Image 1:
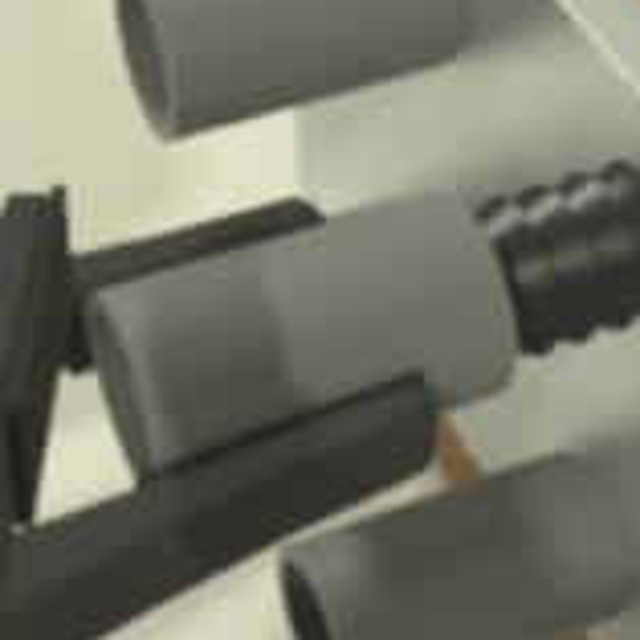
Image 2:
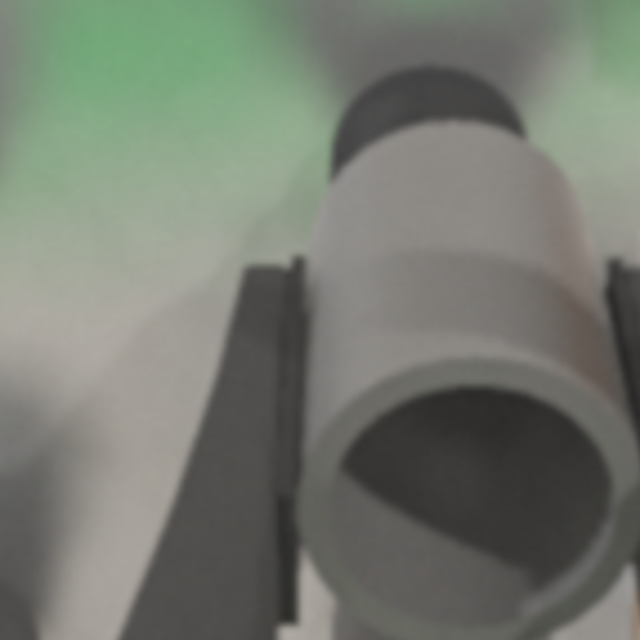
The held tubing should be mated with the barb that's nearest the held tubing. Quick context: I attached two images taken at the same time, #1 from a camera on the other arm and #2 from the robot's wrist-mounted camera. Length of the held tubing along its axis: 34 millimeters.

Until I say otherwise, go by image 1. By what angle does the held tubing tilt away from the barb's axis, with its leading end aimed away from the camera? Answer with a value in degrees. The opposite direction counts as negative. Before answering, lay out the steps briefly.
If it were straight, the held tubing would be seen about 69° from end-on
It's seen about 69° from end-on
Its rear end leans 69 - 69 = 0°
Final answer: 0
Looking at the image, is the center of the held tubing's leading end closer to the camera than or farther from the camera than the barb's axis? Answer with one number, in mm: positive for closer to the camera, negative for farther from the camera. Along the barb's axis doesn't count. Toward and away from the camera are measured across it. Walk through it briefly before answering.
Image 1: leading end at [468, 292], barb at [479, 289]
Image 2: leading end at [450, 249], barb at [436, 253]
Let g be the gap along the axis, d the offset away from image 1's camera, and s the offset downward in image 1
s ≈ 0.0 mm
In image 1 it looks 1.1 mm out along the axis: 0.93 g + 0.36 d = 1.1
In image 2 it looks 1.0 mm across the axis (right is positive): -0.68 d + 0.73 s = 1.0
Solving: g = 1.8 mm, d = -1.5 mm
Final answer: +1.5
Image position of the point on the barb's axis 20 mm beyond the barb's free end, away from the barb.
[283, 351]
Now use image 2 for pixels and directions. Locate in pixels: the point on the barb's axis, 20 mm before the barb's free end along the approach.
[445, 390]
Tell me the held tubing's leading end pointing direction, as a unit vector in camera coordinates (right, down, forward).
[0.00, -0.47, 0.88]
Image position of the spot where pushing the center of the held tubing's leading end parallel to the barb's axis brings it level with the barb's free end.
[449, 239]
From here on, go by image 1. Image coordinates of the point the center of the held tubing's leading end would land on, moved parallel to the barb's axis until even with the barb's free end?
[484, 287]
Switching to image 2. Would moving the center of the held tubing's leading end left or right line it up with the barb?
Left
